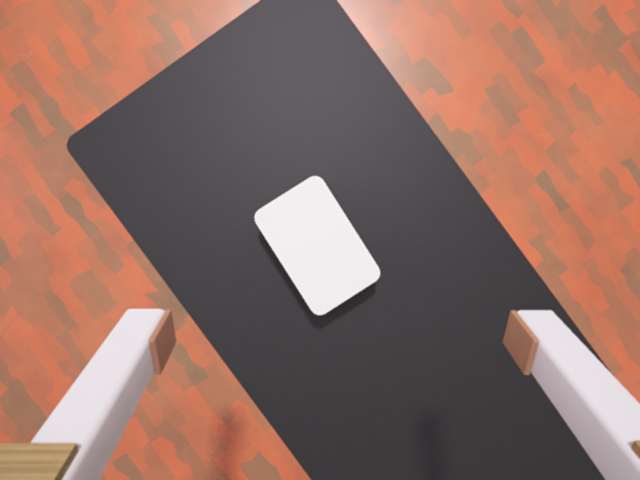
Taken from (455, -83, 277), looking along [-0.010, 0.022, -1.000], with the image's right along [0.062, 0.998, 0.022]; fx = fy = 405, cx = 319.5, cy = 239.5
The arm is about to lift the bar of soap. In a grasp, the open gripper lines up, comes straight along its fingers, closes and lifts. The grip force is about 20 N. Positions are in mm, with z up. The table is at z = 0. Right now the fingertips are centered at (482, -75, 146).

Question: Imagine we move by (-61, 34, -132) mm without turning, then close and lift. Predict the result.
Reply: A finger hits the bar of soap on the way in.

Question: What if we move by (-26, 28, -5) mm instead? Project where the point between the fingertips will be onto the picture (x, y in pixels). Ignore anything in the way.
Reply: (418, 240)

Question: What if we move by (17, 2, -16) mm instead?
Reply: (345, 363)

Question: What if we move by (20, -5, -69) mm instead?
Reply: (323, 338)

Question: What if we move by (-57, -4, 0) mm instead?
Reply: (318, 152)
